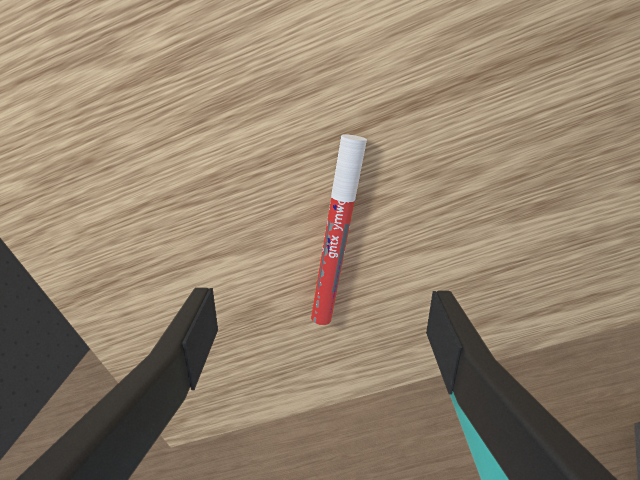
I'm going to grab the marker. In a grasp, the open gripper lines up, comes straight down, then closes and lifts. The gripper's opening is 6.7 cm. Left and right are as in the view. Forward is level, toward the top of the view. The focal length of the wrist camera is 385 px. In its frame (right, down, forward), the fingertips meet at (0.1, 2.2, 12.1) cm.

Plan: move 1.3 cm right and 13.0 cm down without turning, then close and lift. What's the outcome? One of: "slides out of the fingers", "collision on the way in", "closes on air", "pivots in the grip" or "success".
closes on air
